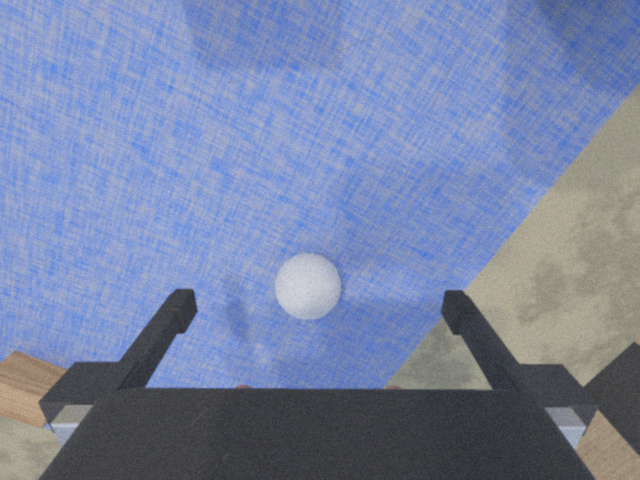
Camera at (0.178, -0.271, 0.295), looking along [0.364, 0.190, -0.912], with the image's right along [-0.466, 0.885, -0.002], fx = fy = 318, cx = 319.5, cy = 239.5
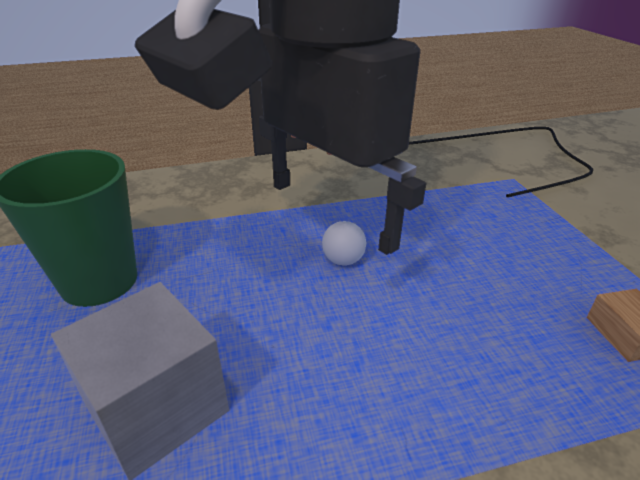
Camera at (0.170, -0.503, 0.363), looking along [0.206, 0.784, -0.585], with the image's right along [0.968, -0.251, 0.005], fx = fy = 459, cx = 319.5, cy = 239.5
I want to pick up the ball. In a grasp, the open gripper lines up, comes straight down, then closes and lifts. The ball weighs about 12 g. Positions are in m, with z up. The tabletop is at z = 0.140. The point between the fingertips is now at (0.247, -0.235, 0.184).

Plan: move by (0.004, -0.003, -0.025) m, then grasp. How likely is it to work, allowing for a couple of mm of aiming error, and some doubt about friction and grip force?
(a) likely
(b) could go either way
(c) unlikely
a

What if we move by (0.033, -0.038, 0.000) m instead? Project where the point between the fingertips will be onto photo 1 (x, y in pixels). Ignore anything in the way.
(205, 323)

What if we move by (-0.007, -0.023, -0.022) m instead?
(282, 241)
